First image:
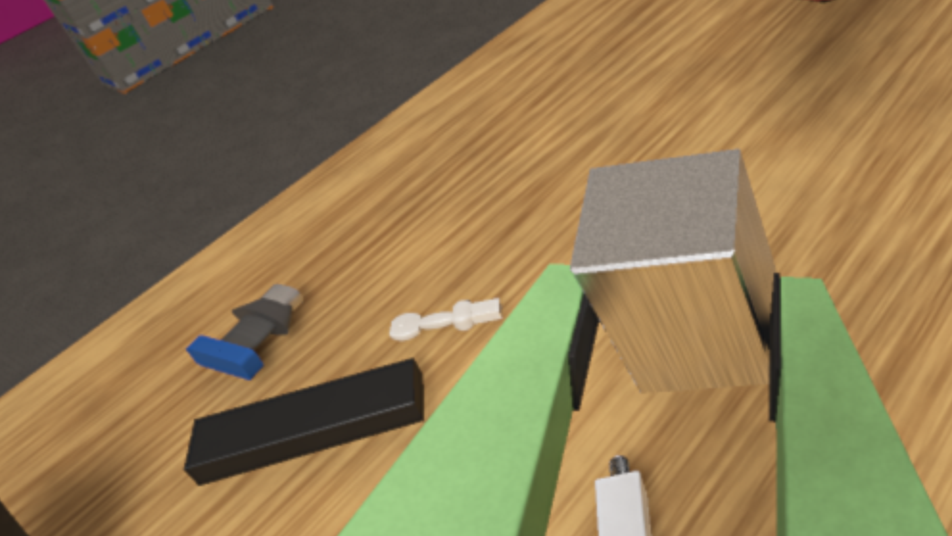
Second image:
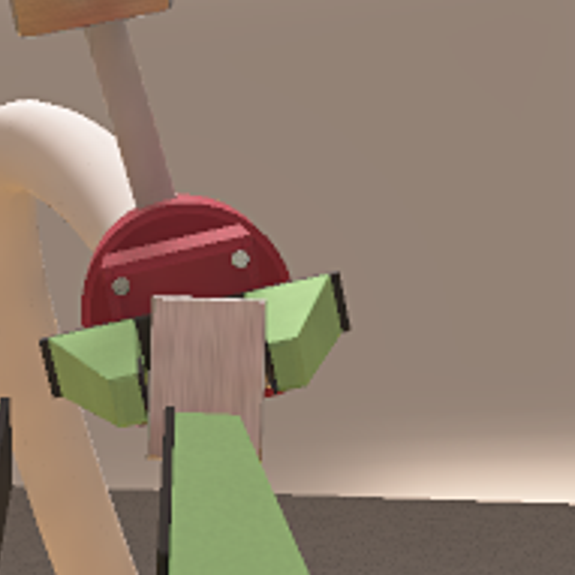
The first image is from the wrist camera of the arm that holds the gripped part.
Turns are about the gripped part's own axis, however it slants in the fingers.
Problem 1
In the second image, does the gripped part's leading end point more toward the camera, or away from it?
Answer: Toward
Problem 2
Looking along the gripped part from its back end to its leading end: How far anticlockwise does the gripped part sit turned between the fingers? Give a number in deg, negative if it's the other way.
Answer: 15
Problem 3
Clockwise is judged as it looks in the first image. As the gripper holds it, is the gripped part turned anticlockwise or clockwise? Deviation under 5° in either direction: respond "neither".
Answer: Anticlockwise
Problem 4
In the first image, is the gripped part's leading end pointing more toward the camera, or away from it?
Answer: Away
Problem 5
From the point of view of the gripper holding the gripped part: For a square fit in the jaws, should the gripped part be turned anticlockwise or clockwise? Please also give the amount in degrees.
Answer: 15° clockwise
